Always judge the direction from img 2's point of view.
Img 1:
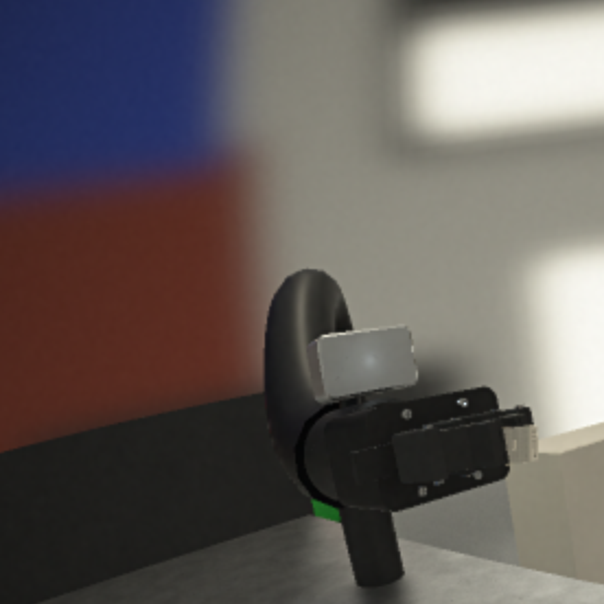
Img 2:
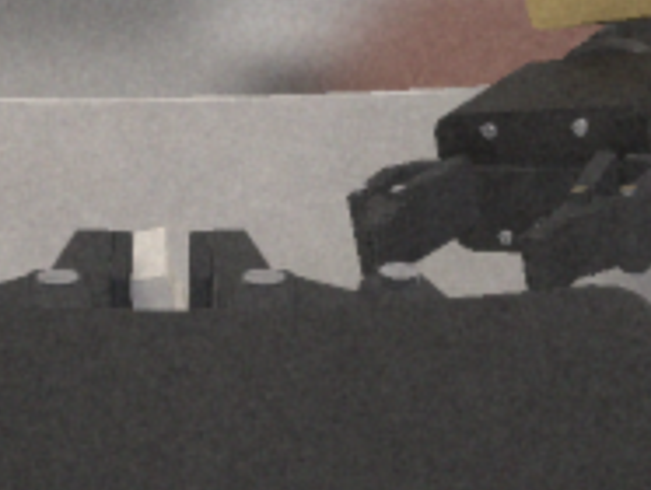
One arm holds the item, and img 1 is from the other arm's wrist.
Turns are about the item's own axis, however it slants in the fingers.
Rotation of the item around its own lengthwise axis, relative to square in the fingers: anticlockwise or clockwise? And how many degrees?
12° anticlockwise
